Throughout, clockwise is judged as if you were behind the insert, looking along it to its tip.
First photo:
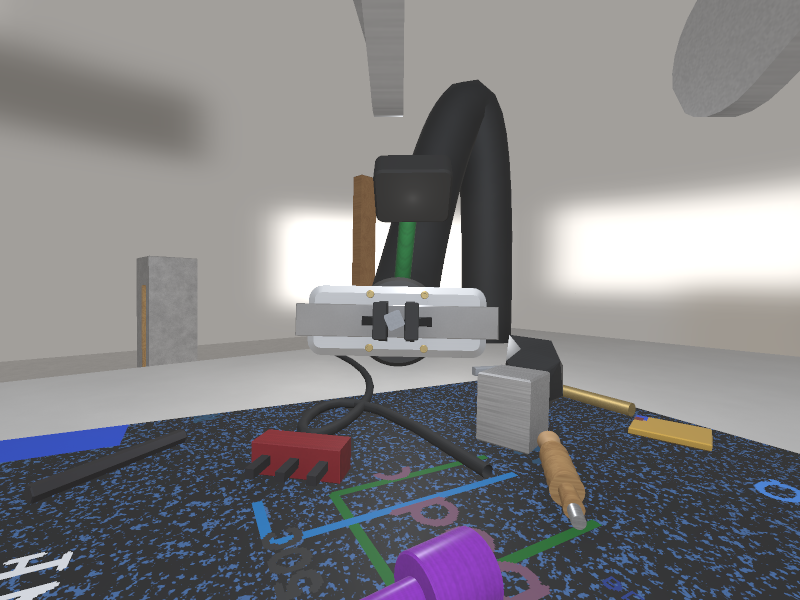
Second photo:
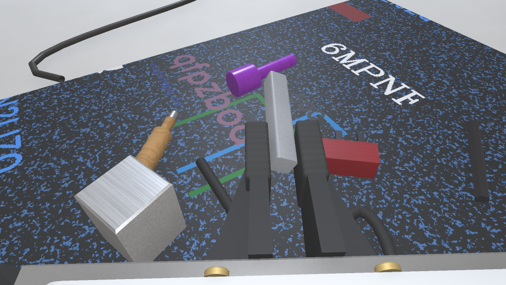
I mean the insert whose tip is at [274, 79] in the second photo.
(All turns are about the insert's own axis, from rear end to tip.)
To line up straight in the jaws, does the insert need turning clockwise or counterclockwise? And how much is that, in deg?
counterclockwise, 24 deg
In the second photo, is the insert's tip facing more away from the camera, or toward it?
away
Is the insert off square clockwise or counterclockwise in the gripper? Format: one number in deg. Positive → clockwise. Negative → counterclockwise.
24
